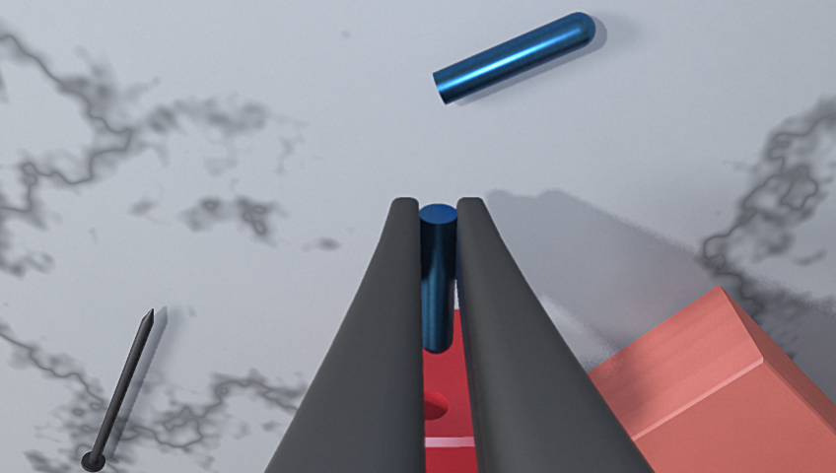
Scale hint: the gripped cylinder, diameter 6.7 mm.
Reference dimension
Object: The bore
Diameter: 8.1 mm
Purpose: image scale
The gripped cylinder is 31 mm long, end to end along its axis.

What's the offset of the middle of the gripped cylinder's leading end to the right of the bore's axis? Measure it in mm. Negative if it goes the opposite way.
1.3
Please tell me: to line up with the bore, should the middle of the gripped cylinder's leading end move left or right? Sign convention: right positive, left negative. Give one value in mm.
-1.3
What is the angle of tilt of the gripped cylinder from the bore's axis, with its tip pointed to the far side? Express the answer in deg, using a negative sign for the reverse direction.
0.8
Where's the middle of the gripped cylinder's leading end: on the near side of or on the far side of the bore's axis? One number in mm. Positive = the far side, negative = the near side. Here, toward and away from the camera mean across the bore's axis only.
2.9
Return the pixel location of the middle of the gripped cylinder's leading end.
(436, 349)
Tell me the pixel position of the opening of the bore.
(428, 405)
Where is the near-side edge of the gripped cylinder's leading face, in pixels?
(435, 355)
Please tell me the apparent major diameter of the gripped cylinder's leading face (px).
16 px
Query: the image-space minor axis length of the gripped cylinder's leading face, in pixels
10 px
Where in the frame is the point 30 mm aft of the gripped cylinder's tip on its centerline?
(438, 219)
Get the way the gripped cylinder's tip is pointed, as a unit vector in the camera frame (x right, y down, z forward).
[0.00, 0.84, 0.55]
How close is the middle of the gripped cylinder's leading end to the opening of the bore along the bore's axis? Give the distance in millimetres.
12.2 mm
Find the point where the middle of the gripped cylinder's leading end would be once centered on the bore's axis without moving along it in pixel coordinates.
(429, 359)
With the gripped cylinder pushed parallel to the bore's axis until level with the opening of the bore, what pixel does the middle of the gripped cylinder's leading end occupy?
(435, 395)
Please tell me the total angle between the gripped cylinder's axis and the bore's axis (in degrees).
0.8°
